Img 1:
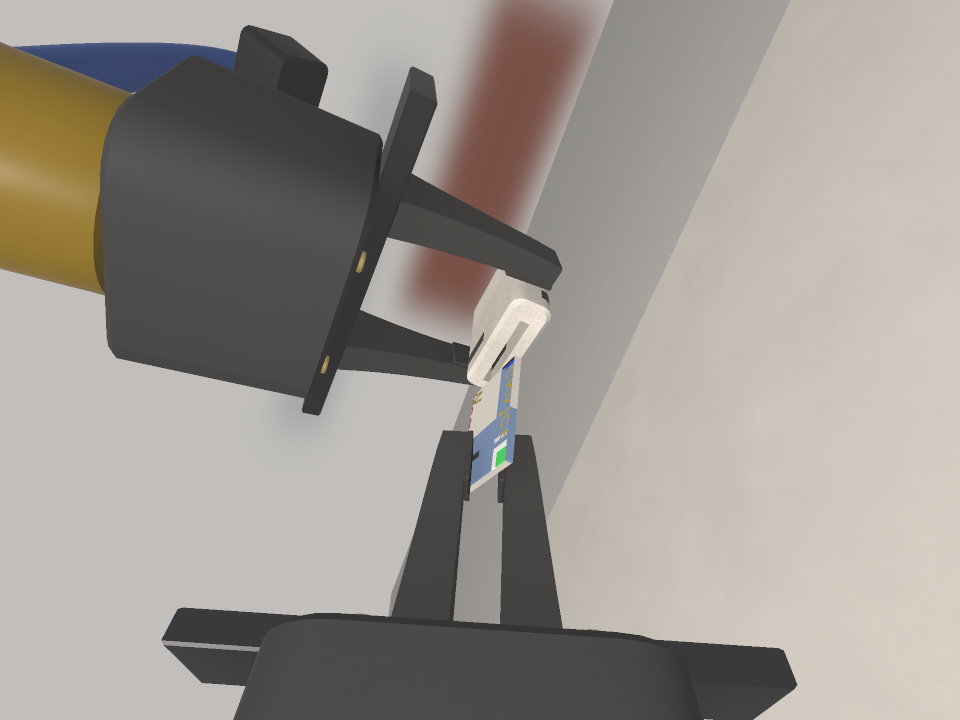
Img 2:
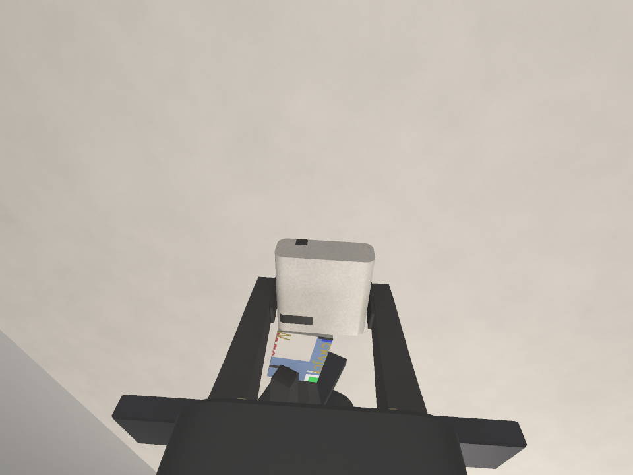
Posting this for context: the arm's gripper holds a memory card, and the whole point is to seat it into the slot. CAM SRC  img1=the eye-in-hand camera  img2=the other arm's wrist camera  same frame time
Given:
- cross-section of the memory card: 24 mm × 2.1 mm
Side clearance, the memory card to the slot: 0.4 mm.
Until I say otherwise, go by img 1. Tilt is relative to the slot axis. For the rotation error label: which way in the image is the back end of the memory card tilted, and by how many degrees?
Left, 3.8°
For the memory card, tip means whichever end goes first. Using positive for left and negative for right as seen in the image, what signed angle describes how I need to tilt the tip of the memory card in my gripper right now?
3.8°
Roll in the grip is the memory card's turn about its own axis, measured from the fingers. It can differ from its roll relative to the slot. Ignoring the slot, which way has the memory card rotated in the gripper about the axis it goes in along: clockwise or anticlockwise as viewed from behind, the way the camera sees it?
clockwise
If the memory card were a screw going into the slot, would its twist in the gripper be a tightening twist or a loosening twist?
It would be a tightening twist of 27.5 degrees.
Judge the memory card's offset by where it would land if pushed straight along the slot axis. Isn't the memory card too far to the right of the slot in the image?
No
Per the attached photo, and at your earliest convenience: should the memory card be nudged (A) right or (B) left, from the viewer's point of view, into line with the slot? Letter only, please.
A
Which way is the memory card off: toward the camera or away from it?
Away from the camera, 4.6 mm.
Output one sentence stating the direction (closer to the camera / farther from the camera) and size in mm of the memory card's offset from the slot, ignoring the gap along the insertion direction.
The memory card is 4.6 mm farther from the camera.
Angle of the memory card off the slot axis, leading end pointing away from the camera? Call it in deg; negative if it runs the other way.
-10.3
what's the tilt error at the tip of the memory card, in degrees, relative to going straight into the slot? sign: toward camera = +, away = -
+10.3°
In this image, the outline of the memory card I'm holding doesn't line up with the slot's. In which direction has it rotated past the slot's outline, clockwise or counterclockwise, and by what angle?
Clockwise, 4.5°.
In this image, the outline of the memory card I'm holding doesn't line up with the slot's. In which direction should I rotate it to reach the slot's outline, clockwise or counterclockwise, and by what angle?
Counterclockwise, 4.5°.
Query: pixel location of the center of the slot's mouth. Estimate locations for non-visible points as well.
(504, 353)
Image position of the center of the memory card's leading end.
(496, 378)
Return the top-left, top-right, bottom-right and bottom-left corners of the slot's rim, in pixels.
(520, 320), (529, 324), (490, 383), (482, 379)
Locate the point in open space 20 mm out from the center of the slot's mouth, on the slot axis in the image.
(504, 401)
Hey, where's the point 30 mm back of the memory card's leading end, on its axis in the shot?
(484, 472)
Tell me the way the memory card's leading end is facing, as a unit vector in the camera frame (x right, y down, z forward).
[0.12, -0.76, 0.64]
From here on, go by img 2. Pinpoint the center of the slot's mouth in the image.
(318, 323)
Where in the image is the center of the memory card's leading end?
(305, 333)
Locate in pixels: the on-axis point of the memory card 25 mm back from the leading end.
(295, 368)
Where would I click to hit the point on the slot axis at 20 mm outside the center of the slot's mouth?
(316, 355)
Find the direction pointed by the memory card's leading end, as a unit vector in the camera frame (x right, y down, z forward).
[0.22, -0.82, -0.52]
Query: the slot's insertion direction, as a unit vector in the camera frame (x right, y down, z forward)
[0.03, -0.86, -0.51]
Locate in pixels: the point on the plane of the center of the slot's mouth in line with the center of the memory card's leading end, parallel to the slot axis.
(306, 323)
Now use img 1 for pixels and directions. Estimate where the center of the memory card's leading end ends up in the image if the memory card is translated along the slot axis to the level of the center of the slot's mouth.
(496, 365)
